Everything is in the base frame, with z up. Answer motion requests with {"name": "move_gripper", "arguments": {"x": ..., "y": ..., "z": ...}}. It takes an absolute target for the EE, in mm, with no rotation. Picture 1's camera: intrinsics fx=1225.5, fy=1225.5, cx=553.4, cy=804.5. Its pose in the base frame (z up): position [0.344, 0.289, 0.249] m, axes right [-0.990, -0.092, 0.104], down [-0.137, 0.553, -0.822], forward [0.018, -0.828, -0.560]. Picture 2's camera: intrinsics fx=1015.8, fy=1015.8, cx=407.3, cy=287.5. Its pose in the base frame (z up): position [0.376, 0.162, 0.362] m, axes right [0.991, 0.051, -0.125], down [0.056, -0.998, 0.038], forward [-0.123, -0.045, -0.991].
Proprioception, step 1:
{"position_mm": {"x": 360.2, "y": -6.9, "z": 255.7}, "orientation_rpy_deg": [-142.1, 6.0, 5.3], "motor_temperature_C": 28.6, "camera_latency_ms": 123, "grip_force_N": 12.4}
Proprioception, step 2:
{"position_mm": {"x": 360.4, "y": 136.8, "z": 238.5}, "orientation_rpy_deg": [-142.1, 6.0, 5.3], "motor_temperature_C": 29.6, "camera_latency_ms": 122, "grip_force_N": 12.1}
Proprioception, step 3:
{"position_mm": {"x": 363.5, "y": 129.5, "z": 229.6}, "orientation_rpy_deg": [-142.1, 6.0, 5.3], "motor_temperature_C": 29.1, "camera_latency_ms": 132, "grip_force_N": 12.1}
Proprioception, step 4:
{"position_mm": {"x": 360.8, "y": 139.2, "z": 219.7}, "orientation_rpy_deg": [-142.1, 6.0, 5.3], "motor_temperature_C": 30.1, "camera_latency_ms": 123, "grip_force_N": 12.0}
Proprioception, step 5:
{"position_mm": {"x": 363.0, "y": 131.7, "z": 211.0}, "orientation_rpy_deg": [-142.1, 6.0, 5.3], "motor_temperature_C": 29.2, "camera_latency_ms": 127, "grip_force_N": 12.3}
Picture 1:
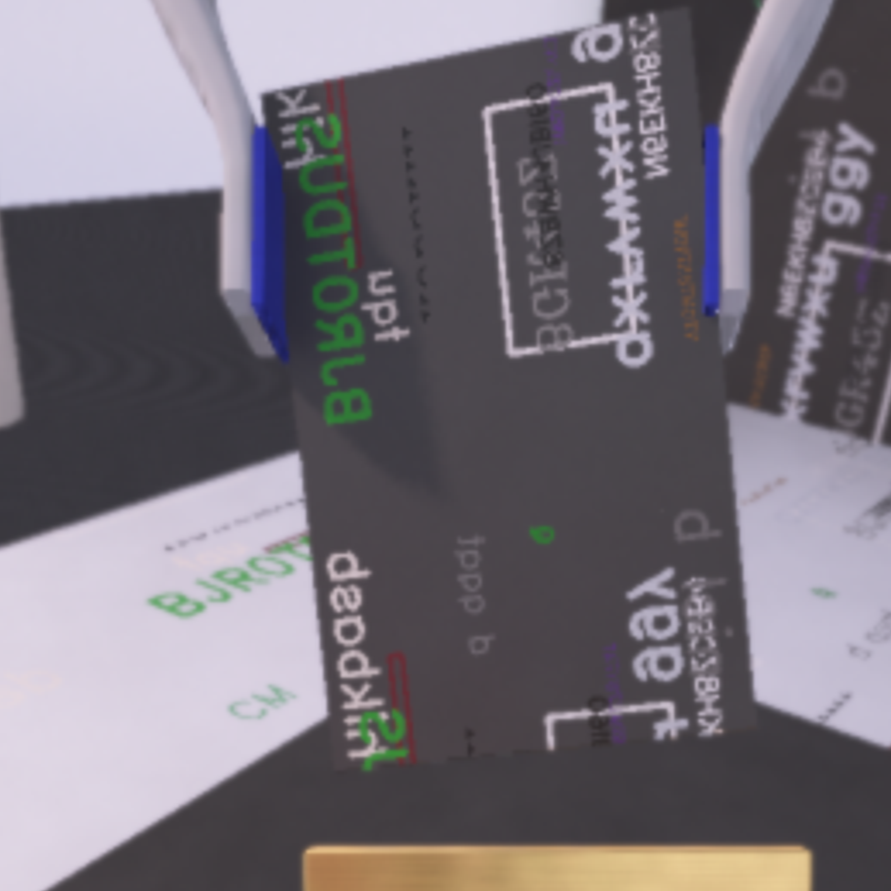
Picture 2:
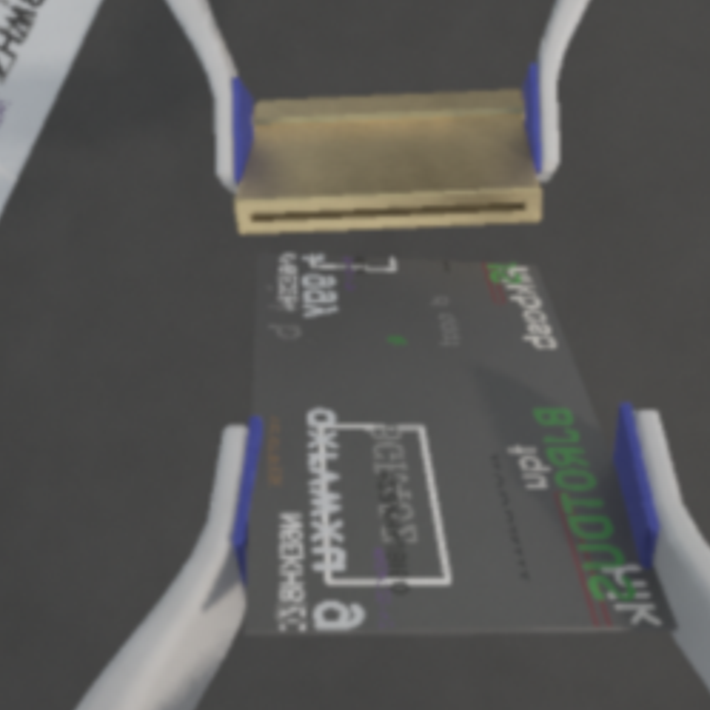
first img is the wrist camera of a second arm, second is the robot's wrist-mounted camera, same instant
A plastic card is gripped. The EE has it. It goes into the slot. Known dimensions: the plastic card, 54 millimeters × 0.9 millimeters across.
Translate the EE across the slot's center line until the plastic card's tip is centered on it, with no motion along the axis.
{"name": "move_gripper", "arguments": {"x": 360.8, "y": 135.0, "z": 213.4}}

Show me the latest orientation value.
[-142.1, 6.0, 5.3]

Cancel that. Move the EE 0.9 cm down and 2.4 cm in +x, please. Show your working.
Now at {"x": 363.0, "y": 131.7, "z": 211.0}
Move by {"x": 24.0, "y": 0.0, "z": -9.0}
x: 363.0 + 24.0 = 387.0
y: 131.7 + 0.0 = 131.7
z: 211.0 - 9.0 = 202.0
=> {"name": "move_gripper", "arguments": {"x": 387.0, "y": 131.7, "z": 202.0}}

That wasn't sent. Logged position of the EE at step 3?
{"x": 363.5, "y": 129.5, "z": 229.6}
